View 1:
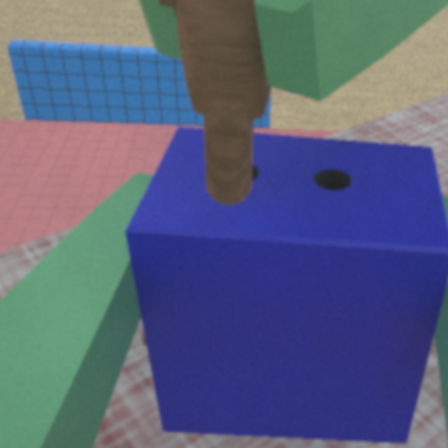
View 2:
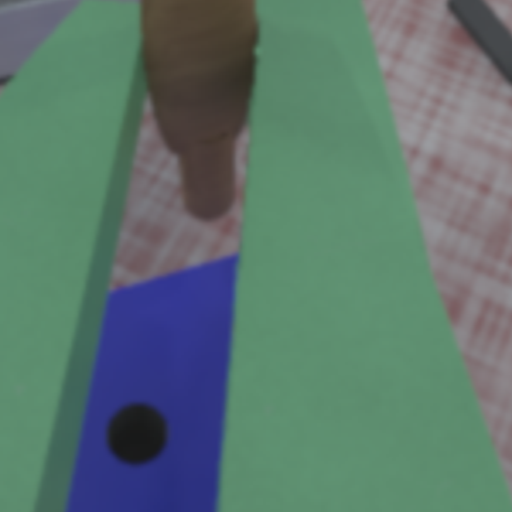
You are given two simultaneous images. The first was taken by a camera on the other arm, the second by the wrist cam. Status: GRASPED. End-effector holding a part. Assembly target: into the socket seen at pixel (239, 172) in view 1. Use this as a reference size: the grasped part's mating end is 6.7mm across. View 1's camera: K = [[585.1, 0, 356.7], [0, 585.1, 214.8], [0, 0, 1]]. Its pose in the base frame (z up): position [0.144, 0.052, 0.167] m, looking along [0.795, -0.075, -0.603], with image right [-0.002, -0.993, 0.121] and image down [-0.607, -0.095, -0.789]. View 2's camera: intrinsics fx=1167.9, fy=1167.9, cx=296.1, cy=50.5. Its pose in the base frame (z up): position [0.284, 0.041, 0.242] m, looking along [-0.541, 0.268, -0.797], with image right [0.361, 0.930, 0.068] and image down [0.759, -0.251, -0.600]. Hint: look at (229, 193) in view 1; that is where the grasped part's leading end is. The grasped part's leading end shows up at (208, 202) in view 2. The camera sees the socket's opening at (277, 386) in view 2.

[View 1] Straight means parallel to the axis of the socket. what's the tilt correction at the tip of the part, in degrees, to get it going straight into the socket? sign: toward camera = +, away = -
+4°
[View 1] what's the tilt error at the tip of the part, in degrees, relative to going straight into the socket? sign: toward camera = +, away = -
-4°
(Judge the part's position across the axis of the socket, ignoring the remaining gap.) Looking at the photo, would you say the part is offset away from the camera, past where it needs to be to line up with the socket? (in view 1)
No
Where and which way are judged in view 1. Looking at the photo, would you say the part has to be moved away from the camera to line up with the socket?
Yes
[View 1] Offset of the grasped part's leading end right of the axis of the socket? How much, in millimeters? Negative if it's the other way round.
-1.9
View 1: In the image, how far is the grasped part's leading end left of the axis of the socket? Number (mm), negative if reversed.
1.9
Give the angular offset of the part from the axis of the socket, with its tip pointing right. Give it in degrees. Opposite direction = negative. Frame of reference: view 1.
-2
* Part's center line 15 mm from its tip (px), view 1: (228, 106)
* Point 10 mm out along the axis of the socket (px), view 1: (238, 125)
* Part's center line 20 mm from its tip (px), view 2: (203, 105)
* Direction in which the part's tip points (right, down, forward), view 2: [-0.03, 0.64, 0.77]
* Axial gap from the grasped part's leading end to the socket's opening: 10.3 mm
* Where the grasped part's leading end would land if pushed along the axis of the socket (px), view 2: (205, 241)
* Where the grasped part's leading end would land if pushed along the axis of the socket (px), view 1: (231, 245)
